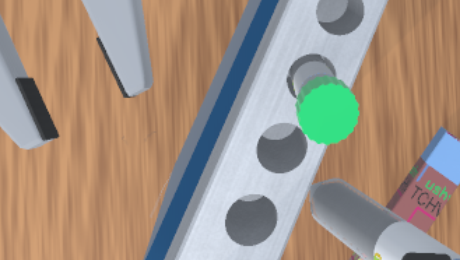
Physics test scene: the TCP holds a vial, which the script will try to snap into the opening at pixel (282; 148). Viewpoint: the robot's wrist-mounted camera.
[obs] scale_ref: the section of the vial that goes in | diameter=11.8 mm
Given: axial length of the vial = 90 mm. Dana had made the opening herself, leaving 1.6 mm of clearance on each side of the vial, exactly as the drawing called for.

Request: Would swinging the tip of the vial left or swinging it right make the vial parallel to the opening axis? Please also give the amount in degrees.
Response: Right, 18°
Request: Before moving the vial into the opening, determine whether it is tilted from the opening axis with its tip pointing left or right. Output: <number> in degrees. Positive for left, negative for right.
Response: 18
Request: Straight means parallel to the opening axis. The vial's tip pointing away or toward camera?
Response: toward
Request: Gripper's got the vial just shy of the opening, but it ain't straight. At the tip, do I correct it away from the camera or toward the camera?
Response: Away
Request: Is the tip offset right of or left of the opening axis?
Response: Right
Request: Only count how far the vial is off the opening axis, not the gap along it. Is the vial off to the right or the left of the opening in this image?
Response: The right
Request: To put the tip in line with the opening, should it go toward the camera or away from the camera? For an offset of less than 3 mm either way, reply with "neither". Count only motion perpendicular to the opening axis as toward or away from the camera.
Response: Toward
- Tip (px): [314, 189]
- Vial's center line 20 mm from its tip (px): [347, 213]
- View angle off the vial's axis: 31°
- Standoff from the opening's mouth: 24.6 mm
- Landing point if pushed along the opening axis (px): [307, 163]
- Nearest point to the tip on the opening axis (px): [286, 172]
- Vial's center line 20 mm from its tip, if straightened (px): [321, 214]
